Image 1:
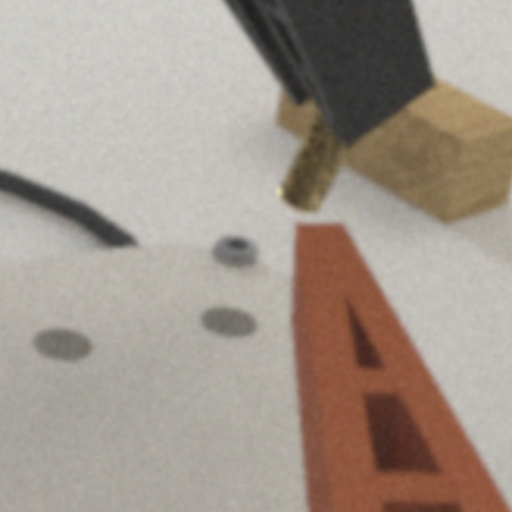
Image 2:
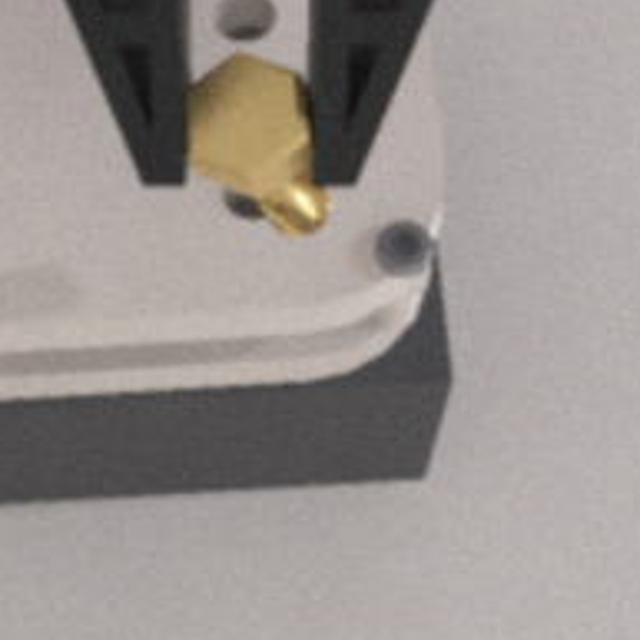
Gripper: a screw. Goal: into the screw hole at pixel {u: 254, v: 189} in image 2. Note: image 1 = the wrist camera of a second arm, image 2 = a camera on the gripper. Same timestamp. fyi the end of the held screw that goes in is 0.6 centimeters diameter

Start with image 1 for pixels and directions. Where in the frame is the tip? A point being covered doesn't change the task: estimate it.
(298, 200)
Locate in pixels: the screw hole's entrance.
(228, 321)
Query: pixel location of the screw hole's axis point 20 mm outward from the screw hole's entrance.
(251, 179)
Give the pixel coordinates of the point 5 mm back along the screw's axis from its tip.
(314, 168)
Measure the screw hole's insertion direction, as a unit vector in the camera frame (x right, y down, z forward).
[-0.12, 0.90, 0.42]
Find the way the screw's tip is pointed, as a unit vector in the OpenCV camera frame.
[-0.36, 0.81, 0.46]
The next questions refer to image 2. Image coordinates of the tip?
(299, 208)
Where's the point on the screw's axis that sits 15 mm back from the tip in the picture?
(268, 157)
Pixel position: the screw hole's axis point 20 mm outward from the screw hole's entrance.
(244, 83)
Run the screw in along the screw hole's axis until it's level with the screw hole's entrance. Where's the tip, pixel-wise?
(300, 271)
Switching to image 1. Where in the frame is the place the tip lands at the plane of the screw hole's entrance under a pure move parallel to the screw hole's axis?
(282, 295)
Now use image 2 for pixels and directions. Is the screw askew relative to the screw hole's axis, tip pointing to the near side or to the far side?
far side
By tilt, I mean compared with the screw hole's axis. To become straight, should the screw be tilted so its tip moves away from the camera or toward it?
It should be tilted so its tip moves toward the camera.
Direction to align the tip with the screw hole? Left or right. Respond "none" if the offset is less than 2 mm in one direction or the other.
left
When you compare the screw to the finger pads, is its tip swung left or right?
right
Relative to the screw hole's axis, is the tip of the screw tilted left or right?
right
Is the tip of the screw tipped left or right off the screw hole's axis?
right
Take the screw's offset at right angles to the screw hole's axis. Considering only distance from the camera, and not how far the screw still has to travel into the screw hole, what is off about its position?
It is too close to the camera
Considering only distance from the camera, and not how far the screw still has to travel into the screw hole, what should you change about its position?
Move it farther from the camera
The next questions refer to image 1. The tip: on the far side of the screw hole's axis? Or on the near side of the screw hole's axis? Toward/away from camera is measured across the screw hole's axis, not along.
far side
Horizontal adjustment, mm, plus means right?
-6.1 mm
